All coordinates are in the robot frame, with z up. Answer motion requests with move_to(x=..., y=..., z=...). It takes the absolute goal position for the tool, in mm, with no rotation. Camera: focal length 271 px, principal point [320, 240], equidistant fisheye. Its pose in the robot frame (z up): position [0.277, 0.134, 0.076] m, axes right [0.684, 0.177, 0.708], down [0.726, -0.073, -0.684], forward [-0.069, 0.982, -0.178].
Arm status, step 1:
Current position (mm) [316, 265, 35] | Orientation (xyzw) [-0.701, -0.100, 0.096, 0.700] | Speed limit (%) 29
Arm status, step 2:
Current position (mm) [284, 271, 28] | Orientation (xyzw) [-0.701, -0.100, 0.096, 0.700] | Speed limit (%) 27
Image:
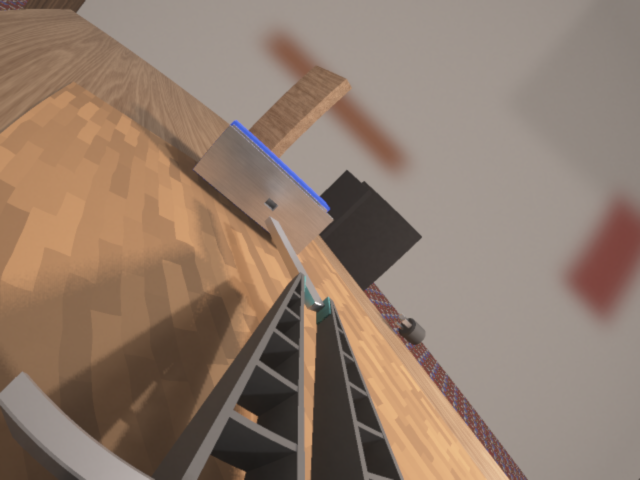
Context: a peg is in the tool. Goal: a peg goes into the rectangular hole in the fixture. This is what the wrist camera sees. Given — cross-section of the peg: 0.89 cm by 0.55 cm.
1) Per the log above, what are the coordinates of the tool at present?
[284, 271, 28]
